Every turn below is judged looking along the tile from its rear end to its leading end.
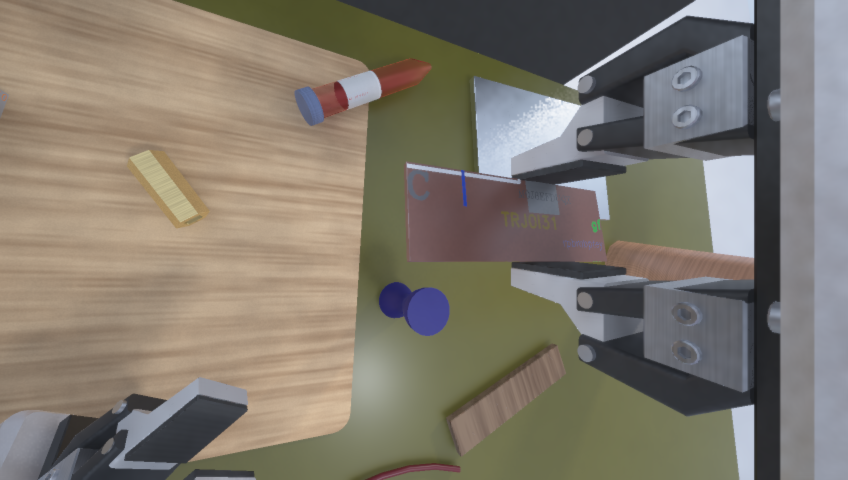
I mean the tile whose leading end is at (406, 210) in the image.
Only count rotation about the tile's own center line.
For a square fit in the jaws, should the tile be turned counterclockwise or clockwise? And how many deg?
Counterclockwise, 11 degrees
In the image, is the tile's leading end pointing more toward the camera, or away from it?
Toward
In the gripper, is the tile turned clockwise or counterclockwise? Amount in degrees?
Clockwise, 11 degrees
